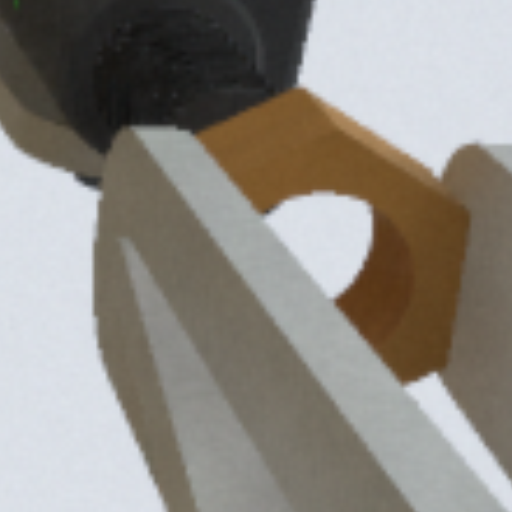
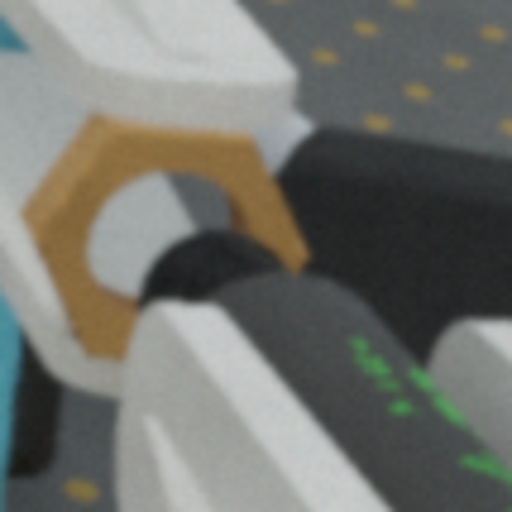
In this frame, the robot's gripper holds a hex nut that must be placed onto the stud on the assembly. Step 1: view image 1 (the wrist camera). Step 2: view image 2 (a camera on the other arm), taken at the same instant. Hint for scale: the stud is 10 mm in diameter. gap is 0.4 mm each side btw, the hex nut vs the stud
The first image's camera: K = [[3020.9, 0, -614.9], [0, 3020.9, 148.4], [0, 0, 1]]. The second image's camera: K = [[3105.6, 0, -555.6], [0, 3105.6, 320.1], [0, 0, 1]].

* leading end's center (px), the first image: (278, 233)
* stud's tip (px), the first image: (229, 160)
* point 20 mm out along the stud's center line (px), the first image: (328, 290)
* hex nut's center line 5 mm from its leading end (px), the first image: (300, 263)
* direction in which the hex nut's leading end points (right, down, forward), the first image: [0.03, -0.31, 0.95]
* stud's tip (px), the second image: (211, 299)
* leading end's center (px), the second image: (170, 250)
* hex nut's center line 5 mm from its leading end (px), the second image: (158, 233)
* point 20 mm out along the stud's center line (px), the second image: (148, 212)
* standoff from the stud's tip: 10.9 mm
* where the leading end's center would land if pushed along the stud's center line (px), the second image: (205, 299)
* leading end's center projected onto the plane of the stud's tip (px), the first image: (227, 166)

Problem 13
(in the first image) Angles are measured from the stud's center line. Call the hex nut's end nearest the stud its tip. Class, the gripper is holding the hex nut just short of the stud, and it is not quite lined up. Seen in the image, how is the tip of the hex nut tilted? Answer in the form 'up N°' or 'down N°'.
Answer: down 3°

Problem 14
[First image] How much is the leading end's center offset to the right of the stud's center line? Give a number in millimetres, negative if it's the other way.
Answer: 0.0
